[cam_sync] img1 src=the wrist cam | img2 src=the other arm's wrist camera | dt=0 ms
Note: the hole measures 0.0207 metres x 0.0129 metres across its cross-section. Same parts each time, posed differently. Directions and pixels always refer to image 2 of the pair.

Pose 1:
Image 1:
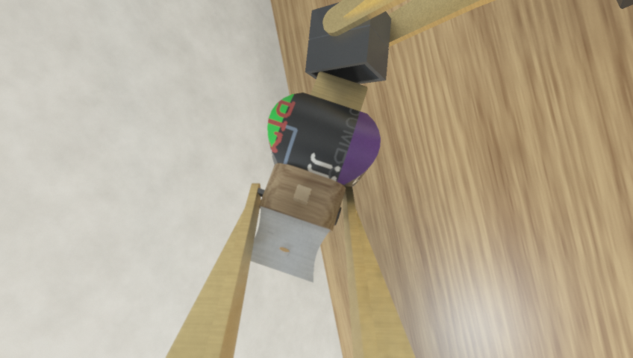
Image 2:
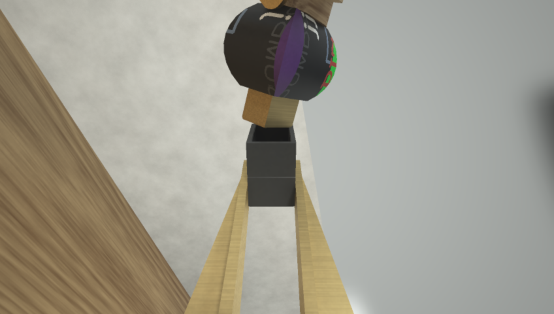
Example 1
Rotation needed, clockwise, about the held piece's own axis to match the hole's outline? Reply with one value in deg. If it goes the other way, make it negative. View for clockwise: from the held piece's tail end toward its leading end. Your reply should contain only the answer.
-35

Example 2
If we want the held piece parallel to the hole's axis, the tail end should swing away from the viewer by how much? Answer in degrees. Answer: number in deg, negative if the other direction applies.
-5
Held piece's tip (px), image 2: (267, 123)

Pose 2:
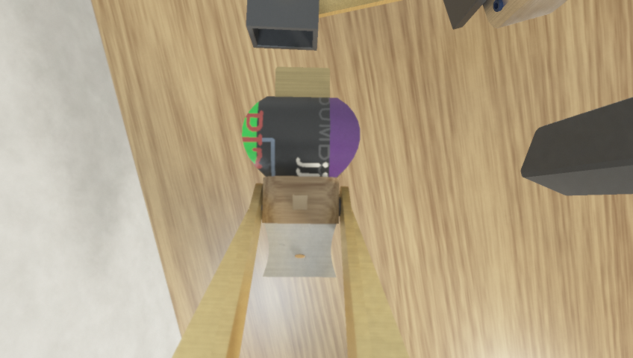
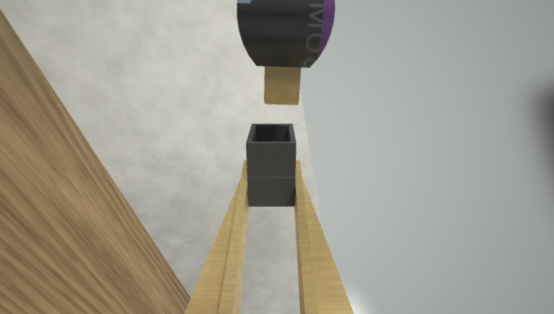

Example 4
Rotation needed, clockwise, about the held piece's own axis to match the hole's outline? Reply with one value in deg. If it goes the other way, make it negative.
0

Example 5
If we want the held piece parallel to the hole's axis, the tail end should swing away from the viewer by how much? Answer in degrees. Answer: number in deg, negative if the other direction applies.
1
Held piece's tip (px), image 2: (280, 98)

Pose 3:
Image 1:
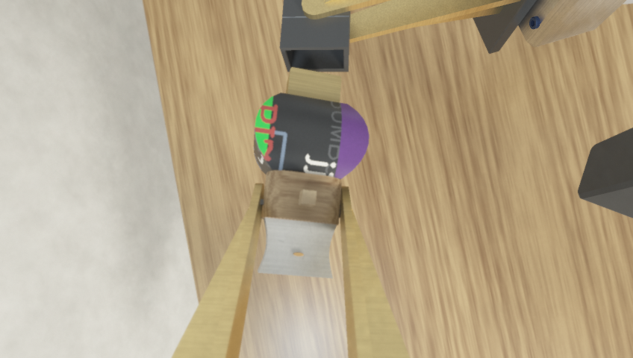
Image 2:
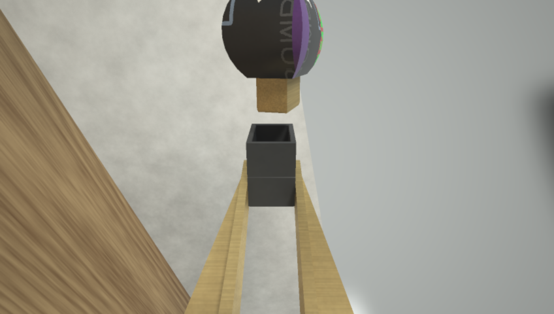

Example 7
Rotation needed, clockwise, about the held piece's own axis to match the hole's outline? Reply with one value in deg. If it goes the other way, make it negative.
-17

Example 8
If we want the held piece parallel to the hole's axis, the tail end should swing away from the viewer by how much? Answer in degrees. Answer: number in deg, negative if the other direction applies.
-2
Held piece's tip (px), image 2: (279, 108)

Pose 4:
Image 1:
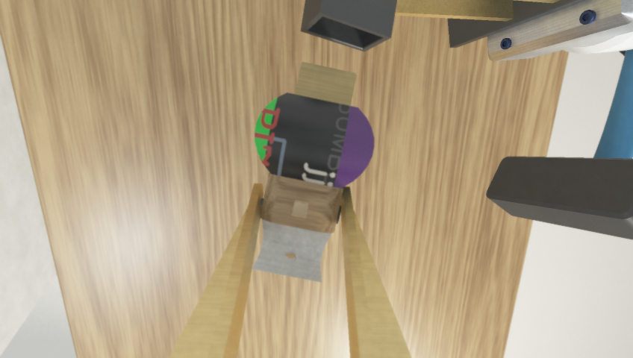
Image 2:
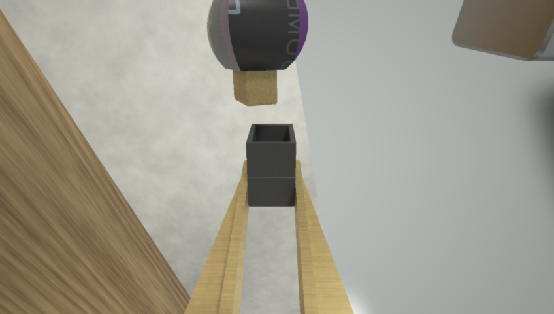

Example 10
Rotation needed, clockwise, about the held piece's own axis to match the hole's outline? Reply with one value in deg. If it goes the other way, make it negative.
21

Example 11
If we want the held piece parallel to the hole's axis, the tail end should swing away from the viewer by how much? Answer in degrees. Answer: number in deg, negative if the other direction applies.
-3
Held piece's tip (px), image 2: (254, 101)
